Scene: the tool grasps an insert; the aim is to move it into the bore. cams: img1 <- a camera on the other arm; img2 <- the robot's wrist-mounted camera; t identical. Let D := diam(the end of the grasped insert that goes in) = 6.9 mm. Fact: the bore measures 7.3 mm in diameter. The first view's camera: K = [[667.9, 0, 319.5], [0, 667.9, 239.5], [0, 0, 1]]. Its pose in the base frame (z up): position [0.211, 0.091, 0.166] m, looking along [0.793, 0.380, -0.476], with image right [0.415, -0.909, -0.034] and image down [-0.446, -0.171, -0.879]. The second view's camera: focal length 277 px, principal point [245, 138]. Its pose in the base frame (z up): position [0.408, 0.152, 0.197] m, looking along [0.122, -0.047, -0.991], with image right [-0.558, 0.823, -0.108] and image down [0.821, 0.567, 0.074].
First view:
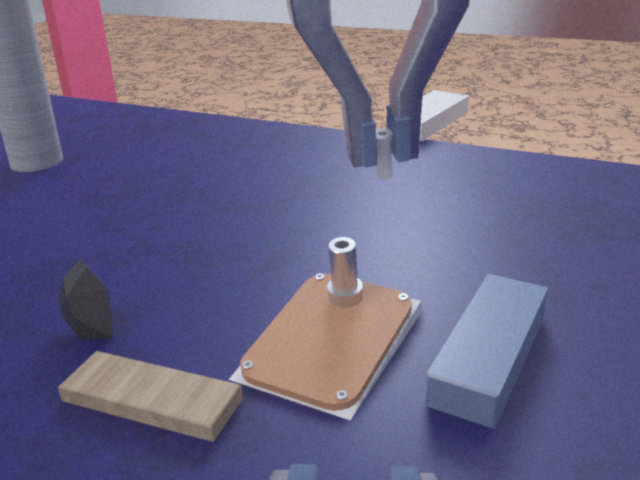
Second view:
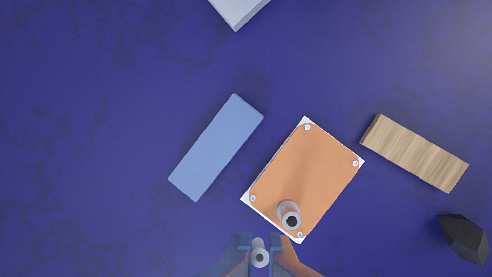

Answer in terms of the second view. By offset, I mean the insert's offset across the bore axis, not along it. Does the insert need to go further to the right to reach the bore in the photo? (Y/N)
Y
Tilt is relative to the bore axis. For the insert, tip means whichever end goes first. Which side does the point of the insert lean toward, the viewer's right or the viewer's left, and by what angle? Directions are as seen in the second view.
The viewer's left, 4°
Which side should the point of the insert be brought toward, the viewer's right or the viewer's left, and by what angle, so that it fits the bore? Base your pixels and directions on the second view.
The viewer's right, 4°
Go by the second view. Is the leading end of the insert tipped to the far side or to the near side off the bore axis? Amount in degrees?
Far side, 2 degrees
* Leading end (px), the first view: [385, 175]
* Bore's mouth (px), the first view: [341, 244]
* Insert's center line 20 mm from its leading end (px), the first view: [382, 135]
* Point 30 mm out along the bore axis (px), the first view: [337, 187]
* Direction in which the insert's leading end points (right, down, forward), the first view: [0.12, 0.80, 0.59]
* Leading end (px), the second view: [257, 243]
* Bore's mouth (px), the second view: [291, 221]
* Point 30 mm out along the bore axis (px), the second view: [298, 237]
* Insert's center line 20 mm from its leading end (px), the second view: [259, 257]
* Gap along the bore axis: 30.6 mm
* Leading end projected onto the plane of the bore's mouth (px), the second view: [258, 225]
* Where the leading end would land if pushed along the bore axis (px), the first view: [386, 233]
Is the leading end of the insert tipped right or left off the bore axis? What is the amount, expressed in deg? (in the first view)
Right, 2 degrees
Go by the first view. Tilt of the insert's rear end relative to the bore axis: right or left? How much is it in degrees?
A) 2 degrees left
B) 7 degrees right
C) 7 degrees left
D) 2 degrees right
A
